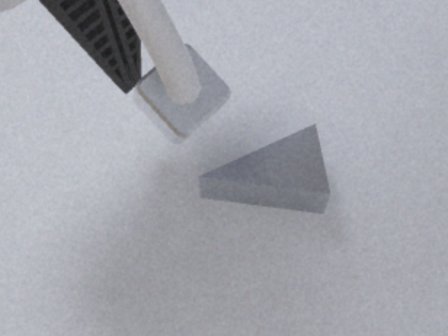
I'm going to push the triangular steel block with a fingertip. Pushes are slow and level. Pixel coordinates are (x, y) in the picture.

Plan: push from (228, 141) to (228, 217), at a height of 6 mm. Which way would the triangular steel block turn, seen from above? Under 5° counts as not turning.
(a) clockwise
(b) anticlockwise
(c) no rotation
b
